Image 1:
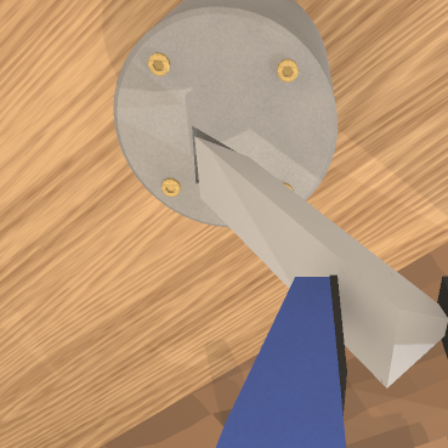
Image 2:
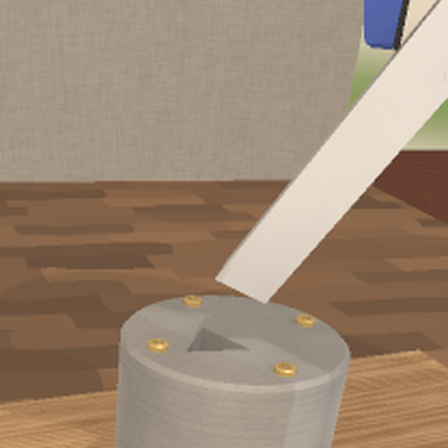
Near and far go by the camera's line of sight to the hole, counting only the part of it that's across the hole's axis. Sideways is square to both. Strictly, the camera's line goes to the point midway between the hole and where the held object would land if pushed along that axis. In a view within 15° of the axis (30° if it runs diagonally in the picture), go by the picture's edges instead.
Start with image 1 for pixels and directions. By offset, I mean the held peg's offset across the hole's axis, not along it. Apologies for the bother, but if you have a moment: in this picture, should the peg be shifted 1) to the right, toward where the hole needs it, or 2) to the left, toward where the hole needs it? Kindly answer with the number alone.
2

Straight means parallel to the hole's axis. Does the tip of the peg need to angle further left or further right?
Further right

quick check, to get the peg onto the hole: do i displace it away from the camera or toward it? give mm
away from the camera, 5.9 mm

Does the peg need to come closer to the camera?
No.

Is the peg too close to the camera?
Yes.
